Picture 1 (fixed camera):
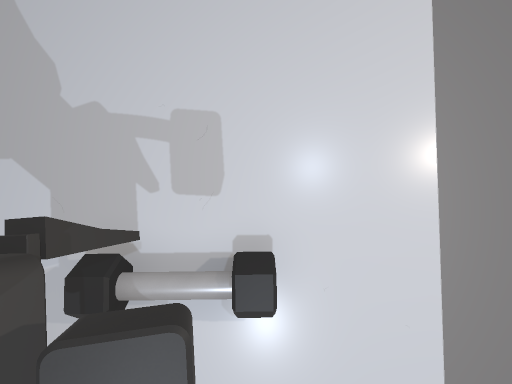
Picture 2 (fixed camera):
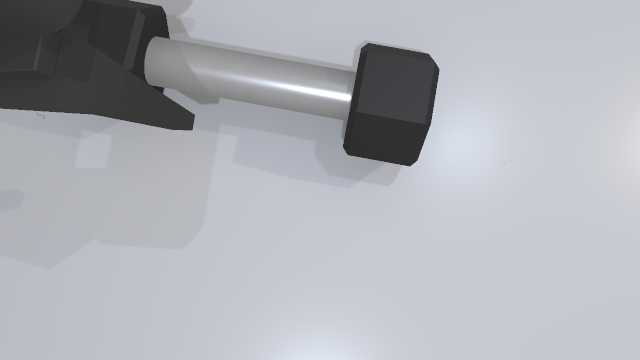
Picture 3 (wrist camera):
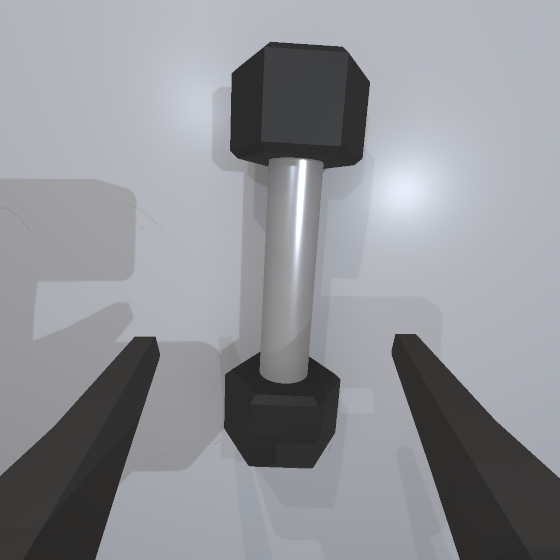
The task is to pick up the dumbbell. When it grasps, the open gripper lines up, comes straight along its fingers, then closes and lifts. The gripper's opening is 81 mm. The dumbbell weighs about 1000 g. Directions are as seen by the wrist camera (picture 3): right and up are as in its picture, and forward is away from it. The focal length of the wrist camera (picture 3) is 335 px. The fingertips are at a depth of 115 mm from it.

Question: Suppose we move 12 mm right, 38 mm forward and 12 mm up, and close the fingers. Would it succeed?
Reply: No.
